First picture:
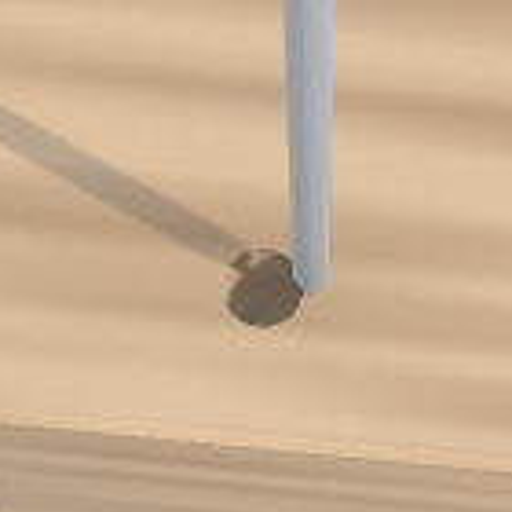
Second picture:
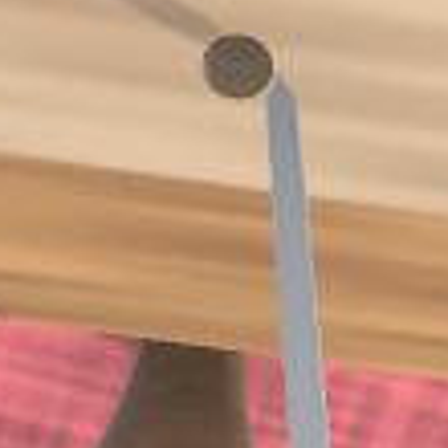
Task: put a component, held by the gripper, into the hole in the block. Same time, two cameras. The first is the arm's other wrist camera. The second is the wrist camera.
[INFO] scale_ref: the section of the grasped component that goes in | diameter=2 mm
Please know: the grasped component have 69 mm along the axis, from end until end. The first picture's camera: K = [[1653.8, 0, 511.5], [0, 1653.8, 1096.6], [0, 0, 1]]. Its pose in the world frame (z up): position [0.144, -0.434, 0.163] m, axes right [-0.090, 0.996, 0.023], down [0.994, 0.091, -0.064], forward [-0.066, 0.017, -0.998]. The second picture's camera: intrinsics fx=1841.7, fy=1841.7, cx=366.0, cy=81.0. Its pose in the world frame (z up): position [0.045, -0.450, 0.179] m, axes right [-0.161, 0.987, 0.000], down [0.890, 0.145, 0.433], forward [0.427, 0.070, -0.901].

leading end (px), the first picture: (310, 294)
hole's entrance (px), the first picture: (263, 287)
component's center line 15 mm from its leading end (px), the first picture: (309, 162)
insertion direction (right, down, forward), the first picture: [-0.02, 0.06, 1.00]
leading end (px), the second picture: (279, 77)
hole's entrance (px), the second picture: (237, 66)
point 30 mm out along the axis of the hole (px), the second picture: (198, 330)
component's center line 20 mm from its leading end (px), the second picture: (296, 281)
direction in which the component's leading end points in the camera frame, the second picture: [-0.08, -0.56, 0.83]
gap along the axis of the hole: 0.2 mm
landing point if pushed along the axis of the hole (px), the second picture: (279, 76)
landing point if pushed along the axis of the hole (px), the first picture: (311, 296)

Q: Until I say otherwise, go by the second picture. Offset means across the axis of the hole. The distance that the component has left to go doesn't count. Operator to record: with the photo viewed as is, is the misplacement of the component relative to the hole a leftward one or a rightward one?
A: Rightward

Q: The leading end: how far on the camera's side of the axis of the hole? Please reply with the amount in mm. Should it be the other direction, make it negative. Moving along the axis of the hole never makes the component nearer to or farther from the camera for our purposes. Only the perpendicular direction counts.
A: -0.3

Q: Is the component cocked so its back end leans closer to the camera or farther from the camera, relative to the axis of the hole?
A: farther

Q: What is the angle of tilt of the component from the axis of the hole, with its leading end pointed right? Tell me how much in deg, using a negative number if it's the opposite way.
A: -6

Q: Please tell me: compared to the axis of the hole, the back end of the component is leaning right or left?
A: right

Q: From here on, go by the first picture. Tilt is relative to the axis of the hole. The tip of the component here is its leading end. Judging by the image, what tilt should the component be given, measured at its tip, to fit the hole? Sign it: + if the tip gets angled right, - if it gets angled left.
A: 4°

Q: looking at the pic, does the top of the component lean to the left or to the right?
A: right
